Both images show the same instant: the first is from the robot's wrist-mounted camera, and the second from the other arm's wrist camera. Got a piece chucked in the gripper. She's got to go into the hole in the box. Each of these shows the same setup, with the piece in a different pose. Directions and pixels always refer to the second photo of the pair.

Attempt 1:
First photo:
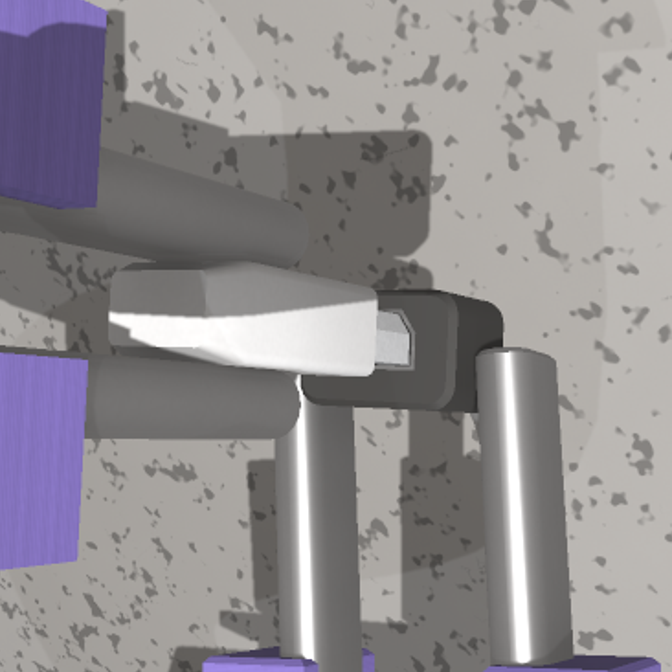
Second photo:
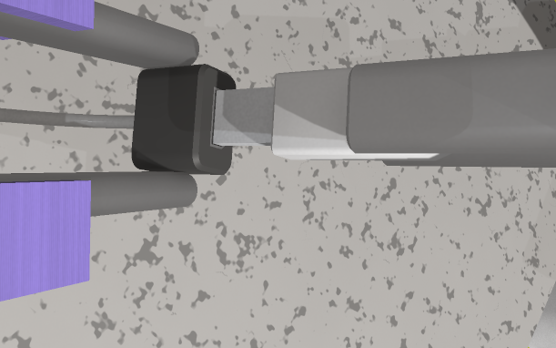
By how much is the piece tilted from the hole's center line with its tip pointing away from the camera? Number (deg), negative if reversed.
0
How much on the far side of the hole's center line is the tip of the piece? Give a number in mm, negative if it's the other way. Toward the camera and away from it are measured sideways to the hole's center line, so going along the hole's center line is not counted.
0
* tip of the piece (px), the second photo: (221, 119)
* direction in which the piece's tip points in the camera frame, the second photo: [-0.81, 0.01, 0.58]
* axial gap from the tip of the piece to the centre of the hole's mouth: 0 mm

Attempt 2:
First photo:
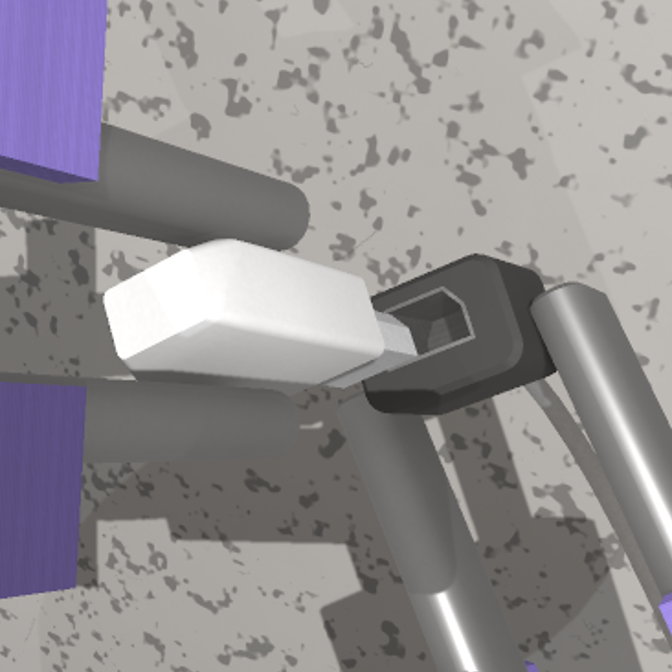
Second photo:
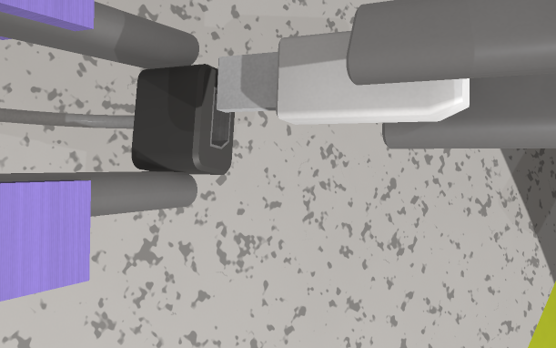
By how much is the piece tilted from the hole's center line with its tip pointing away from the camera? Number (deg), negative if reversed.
-2
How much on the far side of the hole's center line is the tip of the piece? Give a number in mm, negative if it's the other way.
1
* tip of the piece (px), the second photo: (224, 86)
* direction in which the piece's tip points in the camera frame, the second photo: [-0.84, 0.01, 0.55]
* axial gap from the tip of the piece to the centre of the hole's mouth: 1 mm

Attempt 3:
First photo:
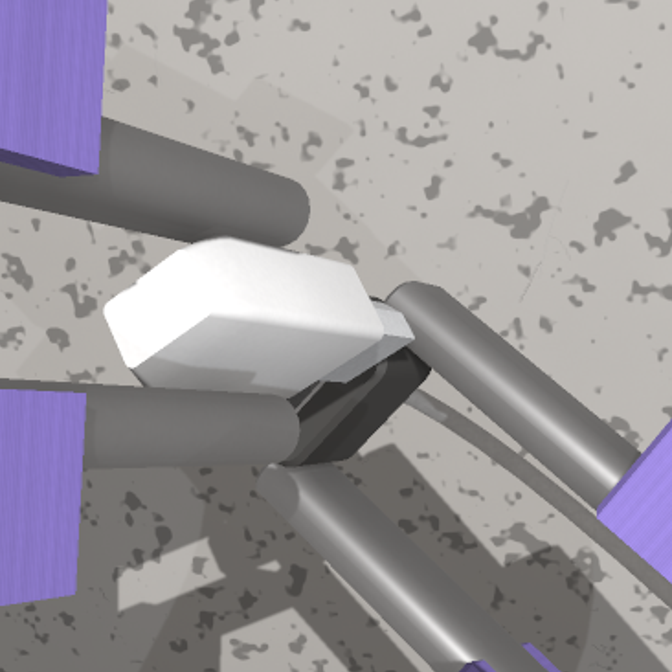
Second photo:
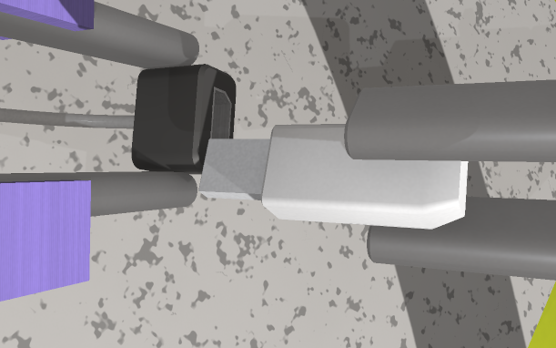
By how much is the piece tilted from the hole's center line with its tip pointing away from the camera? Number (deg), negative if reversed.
-3
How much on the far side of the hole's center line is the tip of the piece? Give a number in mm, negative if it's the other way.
-8
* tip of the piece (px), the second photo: (210, 170)
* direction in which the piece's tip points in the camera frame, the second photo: [-0.84, 0.00, 0.54]
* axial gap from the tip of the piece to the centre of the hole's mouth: 1 mm

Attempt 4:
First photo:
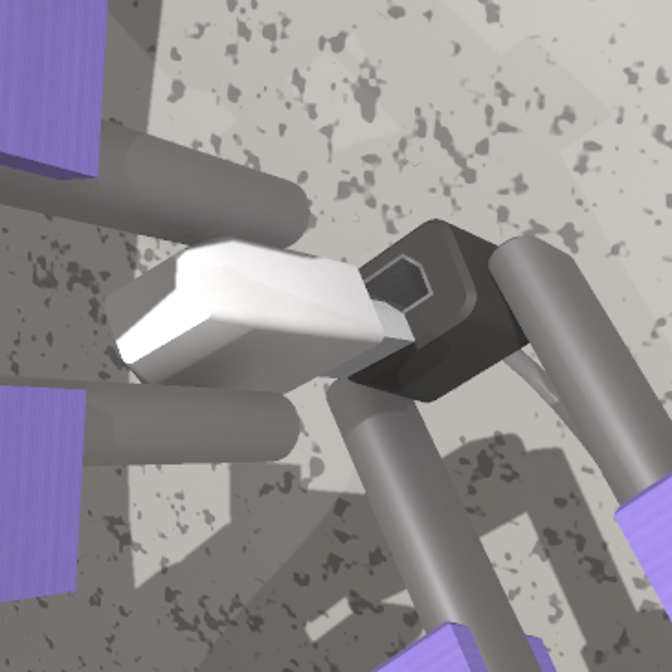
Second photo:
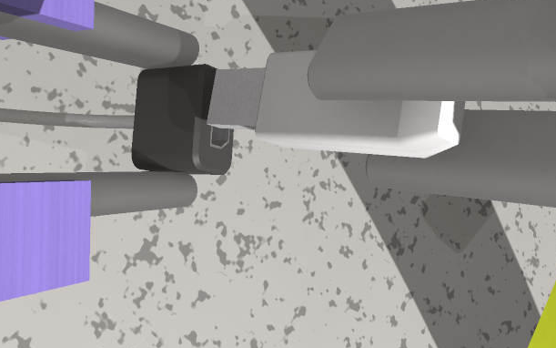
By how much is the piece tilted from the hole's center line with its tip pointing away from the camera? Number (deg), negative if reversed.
13
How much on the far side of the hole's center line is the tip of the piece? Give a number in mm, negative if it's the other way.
-6
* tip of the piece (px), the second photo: (221, 100)
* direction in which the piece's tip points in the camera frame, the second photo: [-0.67, -0.05, 0.74]
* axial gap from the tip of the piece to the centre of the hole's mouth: 4 mm

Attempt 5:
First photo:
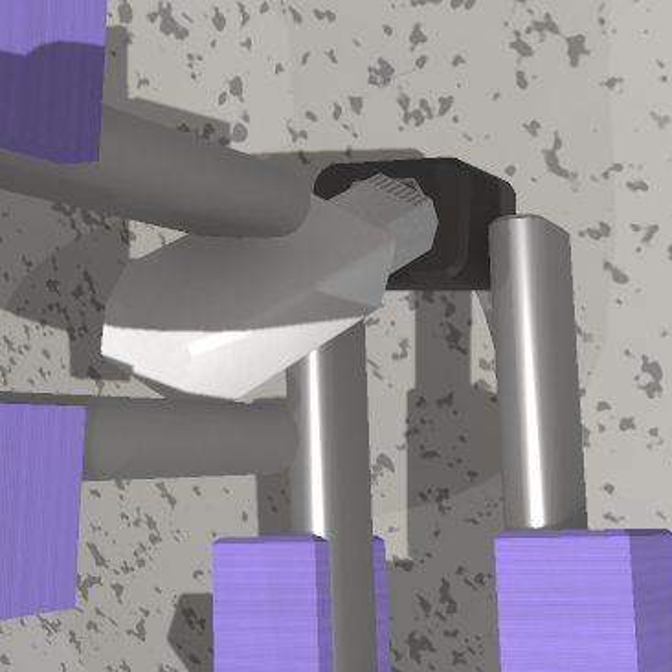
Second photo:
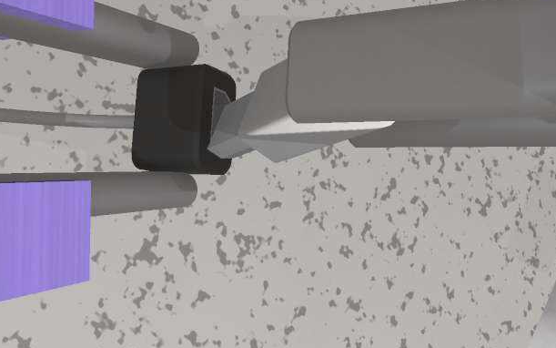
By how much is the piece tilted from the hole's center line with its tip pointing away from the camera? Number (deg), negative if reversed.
24
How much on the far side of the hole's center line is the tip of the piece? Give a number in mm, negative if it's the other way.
-1
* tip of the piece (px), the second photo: (227, 135)
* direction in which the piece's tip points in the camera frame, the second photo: [-0.48, 0.24, 0.85]
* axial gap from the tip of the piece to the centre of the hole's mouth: 2 mm

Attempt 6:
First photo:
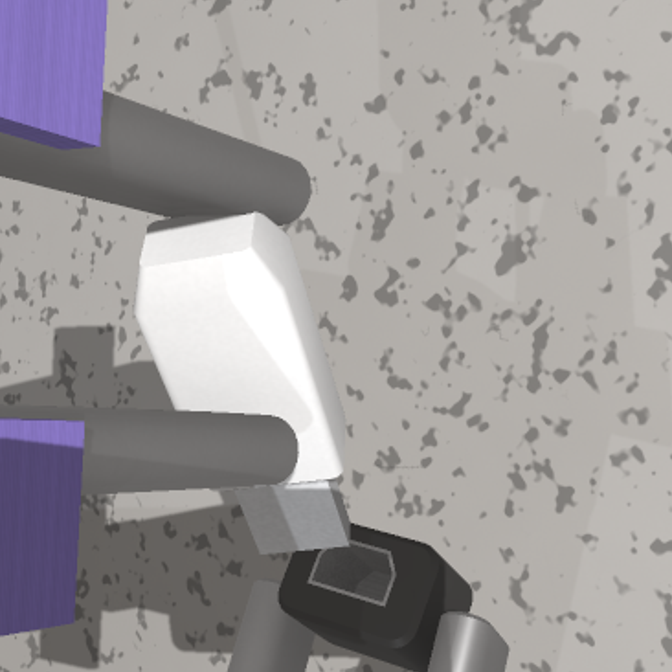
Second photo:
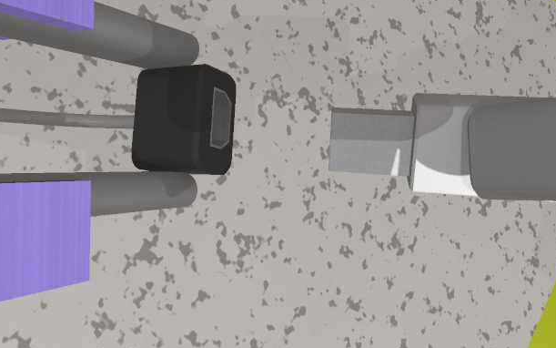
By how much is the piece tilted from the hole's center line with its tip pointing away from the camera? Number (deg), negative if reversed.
-20
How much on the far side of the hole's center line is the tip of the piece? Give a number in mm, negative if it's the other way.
-3
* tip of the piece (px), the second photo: (330, 137)
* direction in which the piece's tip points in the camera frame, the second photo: [-0.96, -0.06, 0.26]
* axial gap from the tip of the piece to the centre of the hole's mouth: 30 mm
